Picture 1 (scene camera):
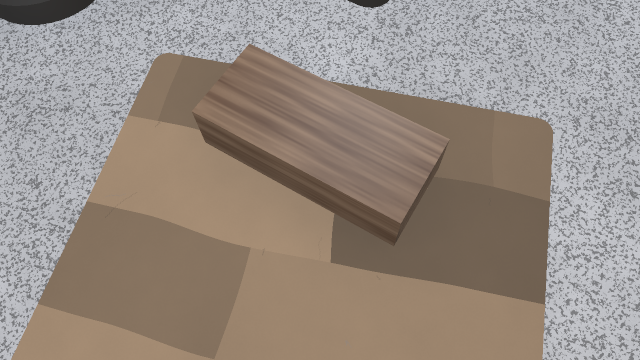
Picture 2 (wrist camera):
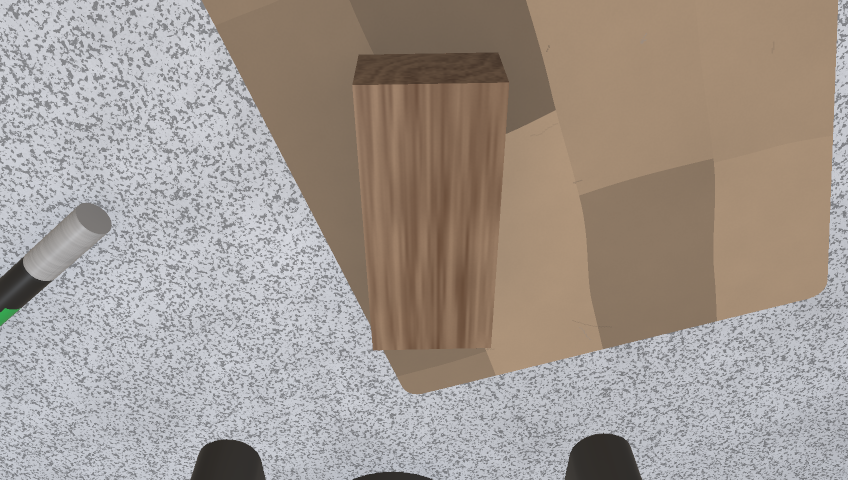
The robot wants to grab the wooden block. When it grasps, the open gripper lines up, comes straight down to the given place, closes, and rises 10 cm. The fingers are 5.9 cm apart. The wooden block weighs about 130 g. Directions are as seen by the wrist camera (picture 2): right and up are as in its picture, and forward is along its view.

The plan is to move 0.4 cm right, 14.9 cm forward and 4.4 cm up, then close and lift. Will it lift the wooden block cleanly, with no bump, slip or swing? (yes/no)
yes

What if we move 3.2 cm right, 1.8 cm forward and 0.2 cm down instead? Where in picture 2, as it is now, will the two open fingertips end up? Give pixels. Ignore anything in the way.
(429, 448) and (690, 444)

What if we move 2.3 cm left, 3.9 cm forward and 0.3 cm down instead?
(214, 423) and (443, 419)
